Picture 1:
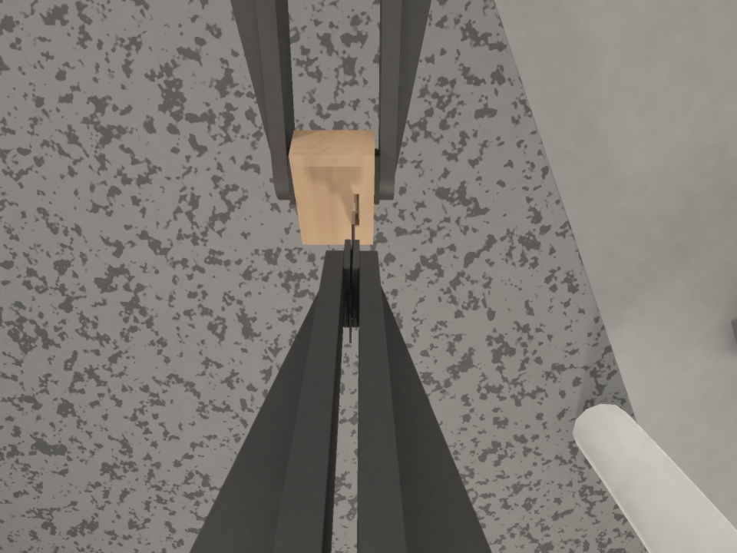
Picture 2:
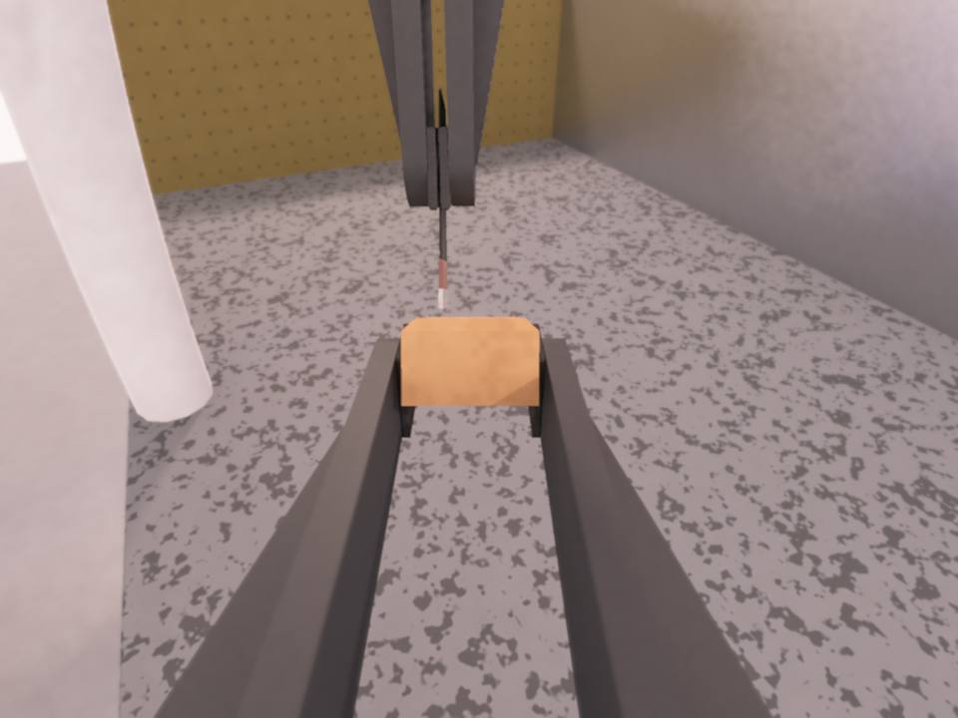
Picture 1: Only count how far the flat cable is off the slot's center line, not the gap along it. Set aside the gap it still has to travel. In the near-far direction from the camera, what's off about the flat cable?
It's too far from the camera.
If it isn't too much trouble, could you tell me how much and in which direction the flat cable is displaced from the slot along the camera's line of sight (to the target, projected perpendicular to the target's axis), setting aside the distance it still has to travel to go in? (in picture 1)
1.5 mm away from the camera
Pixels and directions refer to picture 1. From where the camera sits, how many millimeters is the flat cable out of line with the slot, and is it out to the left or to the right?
0.9 mm, to the left
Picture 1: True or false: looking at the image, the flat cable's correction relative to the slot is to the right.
True
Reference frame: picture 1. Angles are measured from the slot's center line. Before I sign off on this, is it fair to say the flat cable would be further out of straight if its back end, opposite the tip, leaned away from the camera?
No
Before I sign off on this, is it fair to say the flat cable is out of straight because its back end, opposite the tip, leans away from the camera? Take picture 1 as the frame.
No
